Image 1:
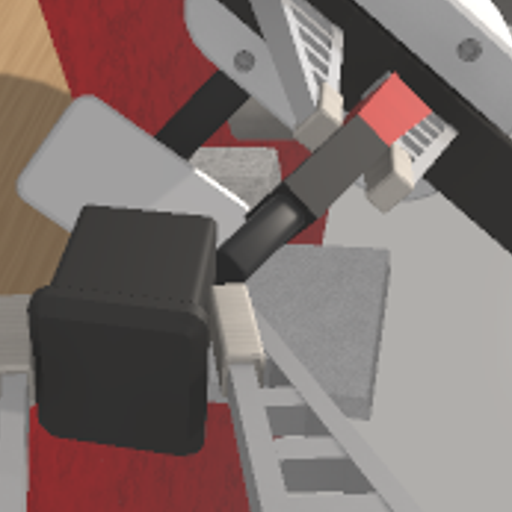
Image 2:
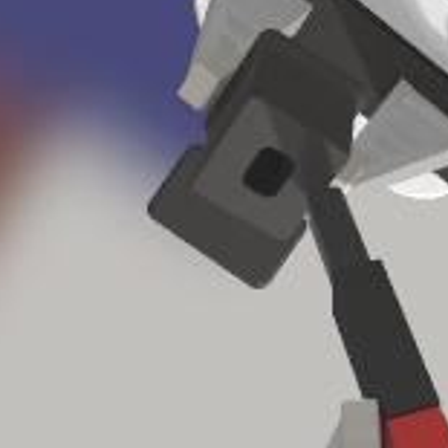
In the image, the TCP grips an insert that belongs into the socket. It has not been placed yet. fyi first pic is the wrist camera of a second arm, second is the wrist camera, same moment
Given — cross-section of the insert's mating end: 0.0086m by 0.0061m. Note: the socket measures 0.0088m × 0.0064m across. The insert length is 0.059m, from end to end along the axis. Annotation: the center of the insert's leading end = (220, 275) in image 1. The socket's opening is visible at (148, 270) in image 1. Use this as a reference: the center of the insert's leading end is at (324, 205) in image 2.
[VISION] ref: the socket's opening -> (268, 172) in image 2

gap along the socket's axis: 3.4 mm
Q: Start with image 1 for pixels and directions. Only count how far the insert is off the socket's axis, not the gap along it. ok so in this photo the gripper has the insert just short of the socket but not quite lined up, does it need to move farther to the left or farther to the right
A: farther to the left
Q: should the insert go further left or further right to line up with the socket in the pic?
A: further left
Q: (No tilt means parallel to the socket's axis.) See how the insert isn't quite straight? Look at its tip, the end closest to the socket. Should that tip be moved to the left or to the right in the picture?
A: Right
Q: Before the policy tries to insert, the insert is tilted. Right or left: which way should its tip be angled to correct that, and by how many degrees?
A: Right, 25 degrees
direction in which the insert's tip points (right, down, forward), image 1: [-0.63, 0.46, -0.63]
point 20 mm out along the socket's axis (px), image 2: (250, 244)
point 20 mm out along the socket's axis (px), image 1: (170, 193)
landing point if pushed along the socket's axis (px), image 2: (326, 193)
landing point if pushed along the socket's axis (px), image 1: (217, 289)
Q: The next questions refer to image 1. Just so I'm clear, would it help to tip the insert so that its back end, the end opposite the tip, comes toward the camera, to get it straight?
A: No
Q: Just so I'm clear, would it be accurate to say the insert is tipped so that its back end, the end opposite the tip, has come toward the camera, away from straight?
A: Yes
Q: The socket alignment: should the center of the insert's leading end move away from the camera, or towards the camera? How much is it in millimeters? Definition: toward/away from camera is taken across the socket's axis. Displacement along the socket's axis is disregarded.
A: 0.6 mm towards
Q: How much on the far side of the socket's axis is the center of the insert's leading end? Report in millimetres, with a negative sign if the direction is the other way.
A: +0.6
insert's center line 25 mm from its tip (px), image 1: (302, 195)
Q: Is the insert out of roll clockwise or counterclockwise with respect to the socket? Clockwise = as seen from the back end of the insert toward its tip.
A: counterclockwise
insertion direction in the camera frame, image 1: [-0.24, 0.55, -0.80]
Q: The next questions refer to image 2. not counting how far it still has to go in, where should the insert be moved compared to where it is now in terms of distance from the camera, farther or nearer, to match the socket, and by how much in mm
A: nearer, 1.6 mm
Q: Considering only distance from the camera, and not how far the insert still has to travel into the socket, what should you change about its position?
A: Move it closer to the camera
